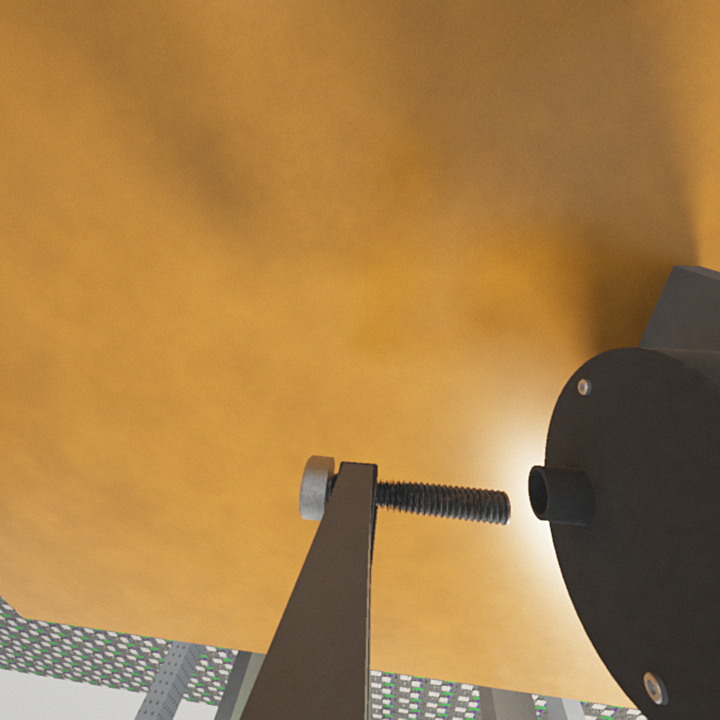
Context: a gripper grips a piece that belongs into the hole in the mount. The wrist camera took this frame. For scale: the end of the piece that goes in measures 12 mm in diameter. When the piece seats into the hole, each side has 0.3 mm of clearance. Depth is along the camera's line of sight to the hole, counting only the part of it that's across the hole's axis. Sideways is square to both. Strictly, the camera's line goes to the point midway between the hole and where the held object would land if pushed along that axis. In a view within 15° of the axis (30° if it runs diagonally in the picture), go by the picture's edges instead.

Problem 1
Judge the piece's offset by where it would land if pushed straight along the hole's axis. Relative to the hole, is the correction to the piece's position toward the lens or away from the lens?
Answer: Toward the lens
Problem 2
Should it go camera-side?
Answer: Yes.
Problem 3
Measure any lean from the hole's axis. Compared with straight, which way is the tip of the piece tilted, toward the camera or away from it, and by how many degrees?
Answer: Away from the camera, 2.7°
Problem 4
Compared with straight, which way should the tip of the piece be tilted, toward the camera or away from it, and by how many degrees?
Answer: Toward the camera, 2.7°
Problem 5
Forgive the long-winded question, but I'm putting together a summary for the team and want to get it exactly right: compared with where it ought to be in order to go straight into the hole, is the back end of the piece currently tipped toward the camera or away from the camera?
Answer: Toward
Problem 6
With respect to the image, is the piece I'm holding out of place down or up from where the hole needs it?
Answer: down
